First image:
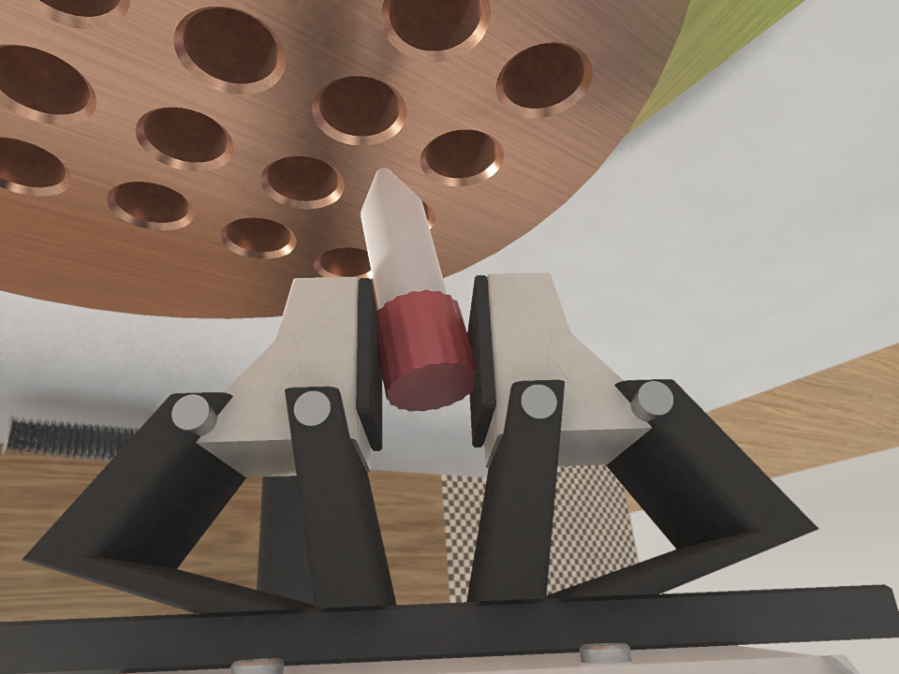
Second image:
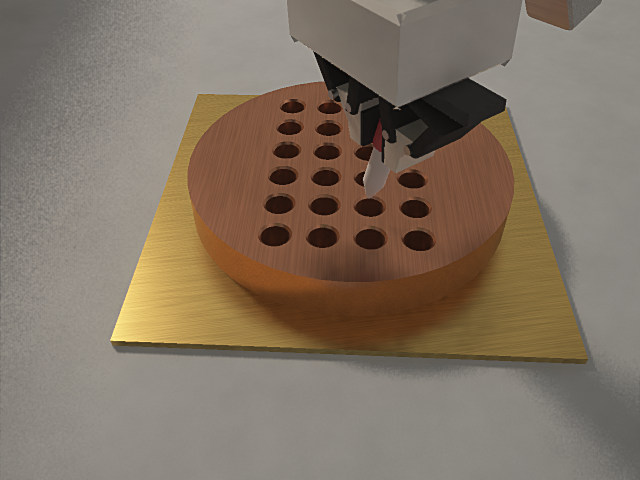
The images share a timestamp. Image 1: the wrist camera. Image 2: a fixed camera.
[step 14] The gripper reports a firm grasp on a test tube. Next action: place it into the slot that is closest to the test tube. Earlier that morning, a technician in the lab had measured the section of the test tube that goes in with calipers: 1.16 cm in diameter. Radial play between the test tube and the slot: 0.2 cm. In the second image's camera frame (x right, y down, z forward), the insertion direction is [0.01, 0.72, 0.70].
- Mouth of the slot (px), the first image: x=360, y=112
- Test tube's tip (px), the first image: x=383, y=173
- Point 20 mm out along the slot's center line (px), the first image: x=361, y=196
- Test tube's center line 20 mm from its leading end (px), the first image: x=401, y=251
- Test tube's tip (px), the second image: x=368, y=196
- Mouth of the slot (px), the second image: x=369, y=205
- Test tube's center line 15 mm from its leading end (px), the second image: x=376, y=175
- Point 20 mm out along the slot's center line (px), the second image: x=371, y=177
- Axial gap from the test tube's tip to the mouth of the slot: 11 mm
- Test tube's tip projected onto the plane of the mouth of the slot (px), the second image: x=367, y=212
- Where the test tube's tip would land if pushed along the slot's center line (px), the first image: x=381, y=128

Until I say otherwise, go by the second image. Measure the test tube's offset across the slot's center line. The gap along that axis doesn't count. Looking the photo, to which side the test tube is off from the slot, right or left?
Left

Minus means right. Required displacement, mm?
-1 mm

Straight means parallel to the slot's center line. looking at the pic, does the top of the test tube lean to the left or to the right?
right

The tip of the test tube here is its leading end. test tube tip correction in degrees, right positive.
11

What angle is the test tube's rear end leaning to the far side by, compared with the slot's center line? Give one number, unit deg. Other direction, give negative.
-1

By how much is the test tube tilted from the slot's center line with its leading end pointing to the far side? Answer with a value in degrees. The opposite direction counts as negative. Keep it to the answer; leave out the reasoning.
1

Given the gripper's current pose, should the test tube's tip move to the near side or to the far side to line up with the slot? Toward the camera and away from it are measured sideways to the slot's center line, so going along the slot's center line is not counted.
Far side
